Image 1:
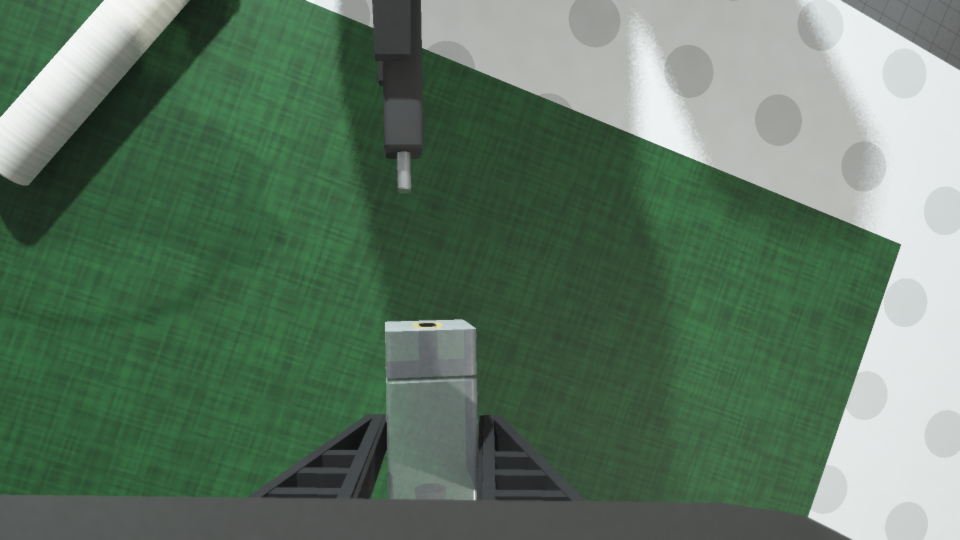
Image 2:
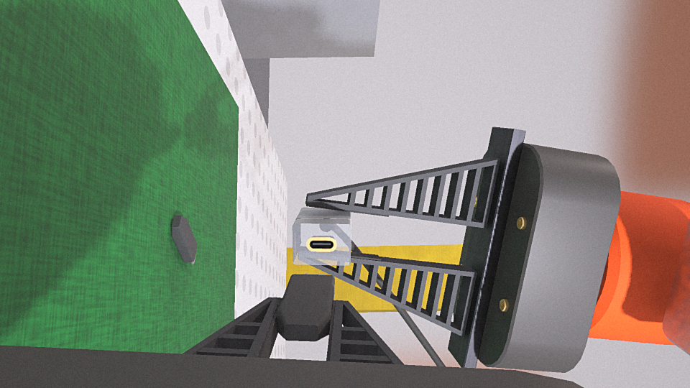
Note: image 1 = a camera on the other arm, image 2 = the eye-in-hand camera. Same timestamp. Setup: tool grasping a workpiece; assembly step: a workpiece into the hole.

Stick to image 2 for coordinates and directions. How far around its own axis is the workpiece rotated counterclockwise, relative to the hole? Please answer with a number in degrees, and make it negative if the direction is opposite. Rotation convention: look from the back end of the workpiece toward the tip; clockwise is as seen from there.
-1

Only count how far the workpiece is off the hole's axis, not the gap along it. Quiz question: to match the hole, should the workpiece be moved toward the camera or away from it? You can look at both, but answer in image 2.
Toward it

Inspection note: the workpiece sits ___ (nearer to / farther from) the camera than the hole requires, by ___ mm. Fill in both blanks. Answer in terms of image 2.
Farther from, 3.9 mm
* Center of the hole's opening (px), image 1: (427, 325)
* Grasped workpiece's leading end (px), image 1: (404, 191)
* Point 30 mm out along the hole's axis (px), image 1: (424, 164)
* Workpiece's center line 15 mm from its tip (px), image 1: (402, 110)
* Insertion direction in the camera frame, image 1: [0.02, 1.00, 0.01]
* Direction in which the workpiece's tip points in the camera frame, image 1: [0.02, 1.00, 0.01]
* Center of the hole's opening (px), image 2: (321, 244)
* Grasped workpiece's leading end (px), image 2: (314, 277)
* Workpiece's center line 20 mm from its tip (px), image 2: (308, 300)
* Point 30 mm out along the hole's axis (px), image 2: (315, 270)
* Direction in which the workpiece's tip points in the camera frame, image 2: [0.02, -0.17, 0.98]
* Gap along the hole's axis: 0.0251 m
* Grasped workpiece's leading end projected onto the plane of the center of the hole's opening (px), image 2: (319, 254)
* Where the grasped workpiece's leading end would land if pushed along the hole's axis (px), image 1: (406, 325)
